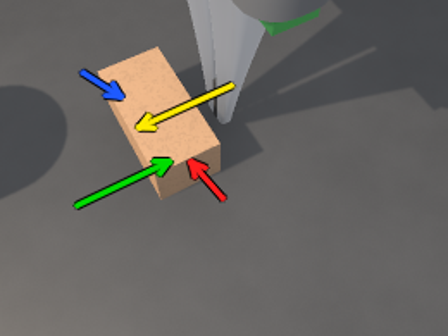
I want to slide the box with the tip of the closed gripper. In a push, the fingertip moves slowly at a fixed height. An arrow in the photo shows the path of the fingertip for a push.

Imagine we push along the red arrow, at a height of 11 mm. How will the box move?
It slides along with almost no turn.
